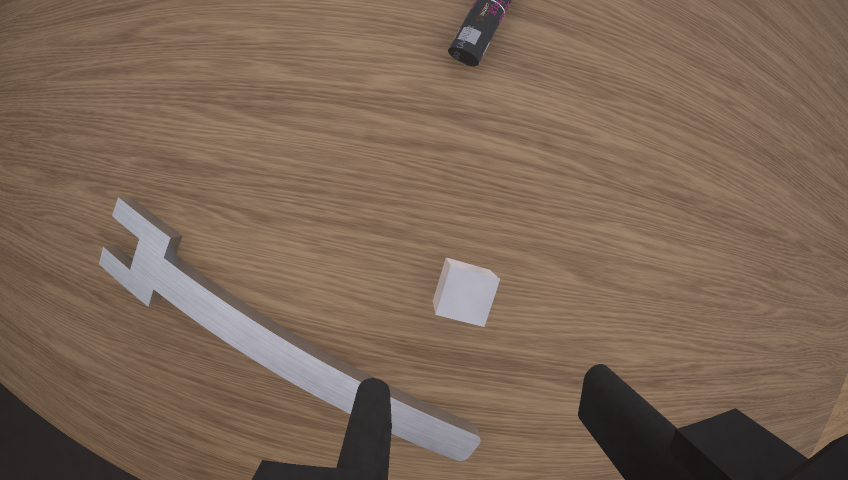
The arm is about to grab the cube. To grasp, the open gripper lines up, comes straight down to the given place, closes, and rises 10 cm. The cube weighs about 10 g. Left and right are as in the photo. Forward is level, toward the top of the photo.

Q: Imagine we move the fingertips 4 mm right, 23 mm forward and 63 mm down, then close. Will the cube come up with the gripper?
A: Yes

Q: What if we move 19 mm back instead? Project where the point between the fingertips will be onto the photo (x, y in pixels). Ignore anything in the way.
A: (485, 451)

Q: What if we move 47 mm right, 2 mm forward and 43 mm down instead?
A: (577, 337)

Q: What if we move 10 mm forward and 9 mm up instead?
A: (499, 387)

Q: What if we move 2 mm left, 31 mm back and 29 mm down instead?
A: (466, 432)

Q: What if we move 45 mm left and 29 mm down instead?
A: (350, 363)

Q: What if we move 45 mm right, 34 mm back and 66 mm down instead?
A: (546, 385)

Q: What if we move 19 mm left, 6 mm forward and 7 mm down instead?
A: (423, 377)

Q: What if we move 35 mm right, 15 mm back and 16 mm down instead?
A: (570, 406)
